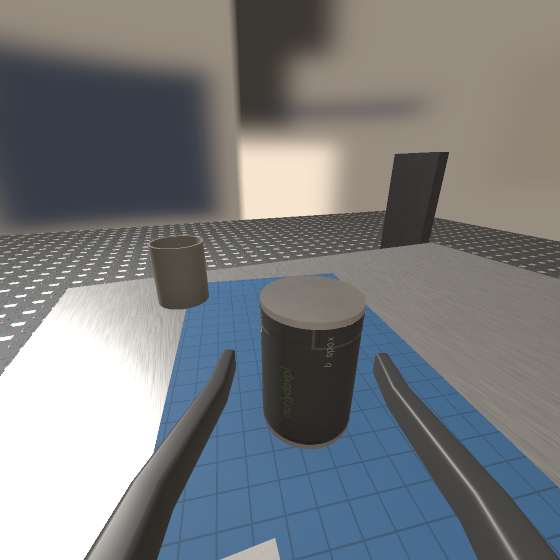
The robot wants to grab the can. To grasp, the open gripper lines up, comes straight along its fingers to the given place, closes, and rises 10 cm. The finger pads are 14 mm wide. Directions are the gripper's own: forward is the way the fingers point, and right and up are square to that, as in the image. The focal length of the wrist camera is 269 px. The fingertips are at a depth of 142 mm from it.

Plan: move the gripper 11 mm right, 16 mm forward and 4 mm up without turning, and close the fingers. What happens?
The fingers miss it, and close on air.
